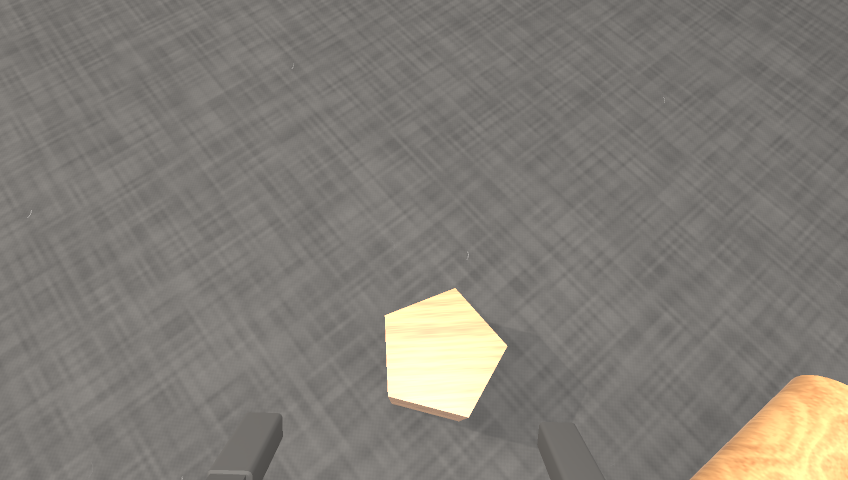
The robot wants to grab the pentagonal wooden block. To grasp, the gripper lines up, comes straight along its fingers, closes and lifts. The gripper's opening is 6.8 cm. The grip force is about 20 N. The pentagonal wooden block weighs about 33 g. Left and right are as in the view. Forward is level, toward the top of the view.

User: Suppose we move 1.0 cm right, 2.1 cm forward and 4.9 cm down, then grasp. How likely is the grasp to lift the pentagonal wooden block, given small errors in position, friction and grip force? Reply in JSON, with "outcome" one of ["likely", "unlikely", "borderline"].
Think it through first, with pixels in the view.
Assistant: Open fingertips: (349, 370) and (526, 376)
Their height above the table: 2.8 cm
Way in: clear.
The fingers overlap it by 1.2 cm from their tips.
Width at the pads: 4.0 cm
Once gripped, the pads press on it about 20° from head-on.
Weight: about 33 g
Center of mass: (438, 358)
The pads can hold that.
Answer: {"outcome": "likely"}

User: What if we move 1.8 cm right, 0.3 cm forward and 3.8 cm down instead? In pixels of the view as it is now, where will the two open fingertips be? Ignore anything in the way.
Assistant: (364, 420) and (561, 426)

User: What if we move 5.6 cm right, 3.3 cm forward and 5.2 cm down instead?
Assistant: (466, 341) and (635, 347)

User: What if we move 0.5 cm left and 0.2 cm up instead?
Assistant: (261, 425) and (520, 433)
